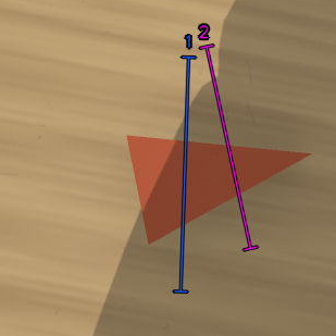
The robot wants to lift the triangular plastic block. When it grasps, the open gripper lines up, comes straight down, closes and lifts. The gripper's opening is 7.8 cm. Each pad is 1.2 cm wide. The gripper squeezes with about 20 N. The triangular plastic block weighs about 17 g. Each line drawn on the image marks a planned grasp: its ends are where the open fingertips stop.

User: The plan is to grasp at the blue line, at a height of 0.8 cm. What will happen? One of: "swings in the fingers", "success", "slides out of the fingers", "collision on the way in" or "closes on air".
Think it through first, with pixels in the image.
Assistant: Open fingertips: [180, 291] and [188, 57]
Way in: clear.
The fingers overlap it by 1.3 cm from their tips.
Width at the pads: 2.8 cm
Once gripped, the pads press on it about 15° from head-on.
Weight: about 17 g
Center of mass: [194, 177], 0.4 cm horizontally from the middle of where it's gripped
The pads can hold that.
Answer: success
